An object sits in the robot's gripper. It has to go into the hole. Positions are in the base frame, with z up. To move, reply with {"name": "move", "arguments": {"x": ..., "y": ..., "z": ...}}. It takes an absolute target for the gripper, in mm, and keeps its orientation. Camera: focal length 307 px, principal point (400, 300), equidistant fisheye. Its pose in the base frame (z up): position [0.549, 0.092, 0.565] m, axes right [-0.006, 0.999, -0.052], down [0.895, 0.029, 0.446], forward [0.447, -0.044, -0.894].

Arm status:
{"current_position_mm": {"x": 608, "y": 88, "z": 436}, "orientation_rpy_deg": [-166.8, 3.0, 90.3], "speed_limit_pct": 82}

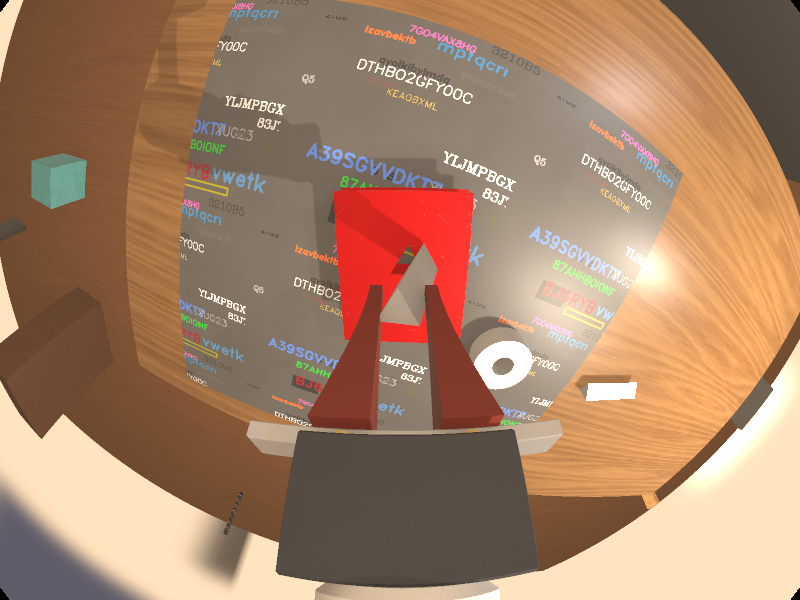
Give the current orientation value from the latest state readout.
[-166.8, 3.0, 90.3]
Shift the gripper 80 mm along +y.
{"name": "move", "arguments": {"x": 608, "y": 168, "z": 436}}
